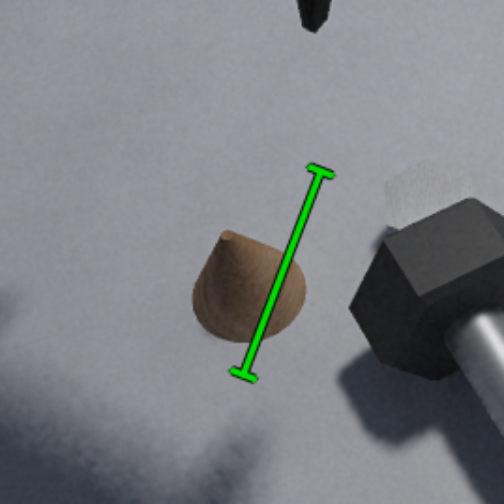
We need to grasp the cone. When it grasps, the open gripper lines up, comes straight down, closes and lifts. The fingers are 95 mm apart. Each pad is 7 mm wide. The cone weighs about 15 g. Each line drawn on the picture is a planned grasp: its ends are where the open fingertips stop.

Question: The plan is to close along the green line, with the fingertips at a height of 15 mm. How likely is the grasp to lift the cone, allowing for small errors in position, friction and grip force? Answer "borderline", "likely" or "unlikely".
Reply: unlikely
